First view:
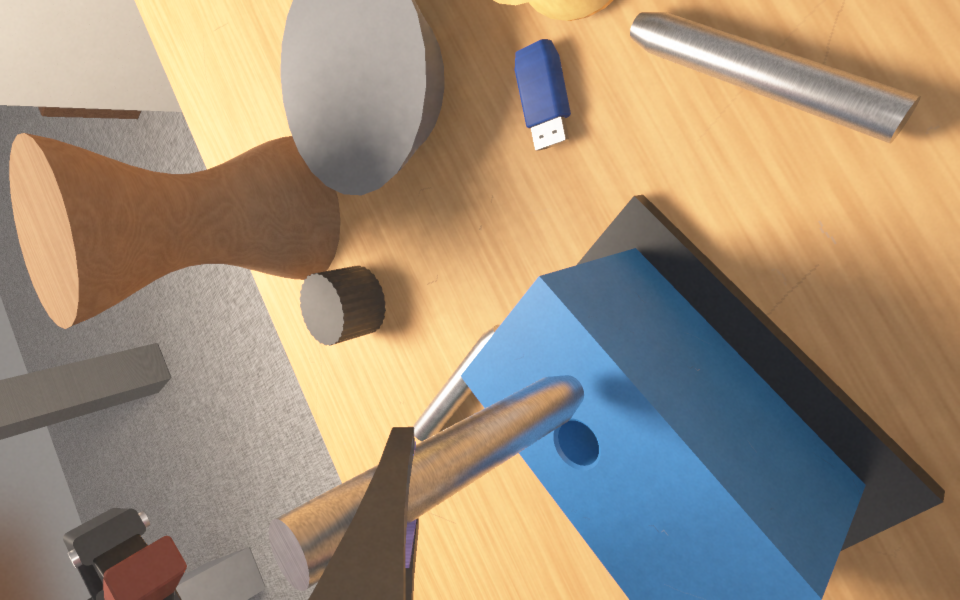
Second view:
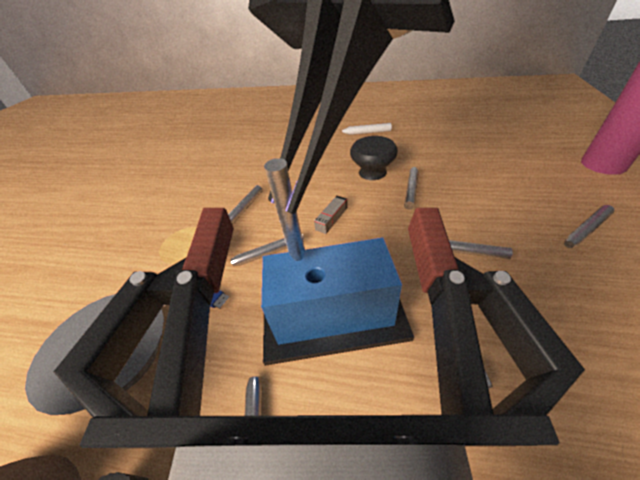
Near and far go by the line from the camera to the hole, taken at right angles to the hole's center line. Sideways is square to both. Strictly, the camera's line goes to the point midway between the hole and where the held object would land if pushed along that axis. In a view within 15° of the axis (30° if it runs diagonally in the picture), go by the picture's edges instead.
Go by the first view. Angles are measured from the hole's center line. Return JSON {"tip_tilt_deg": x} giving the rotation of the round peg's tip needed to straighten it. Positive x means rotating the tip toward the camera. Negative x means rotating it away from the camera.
{"tip_tilt_deg": -3}
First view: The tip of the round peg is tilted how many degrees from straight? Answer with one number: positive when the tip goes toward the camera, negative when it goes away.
+3°
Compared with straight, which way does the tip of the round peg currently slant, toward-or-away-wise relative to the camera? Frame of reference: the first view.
Toward the camera
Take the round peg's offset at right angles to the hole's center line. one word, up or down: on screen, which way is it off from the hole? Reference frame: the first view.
up
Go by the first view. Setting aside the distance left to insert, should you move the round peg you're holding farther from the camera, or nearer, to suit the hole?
Farther
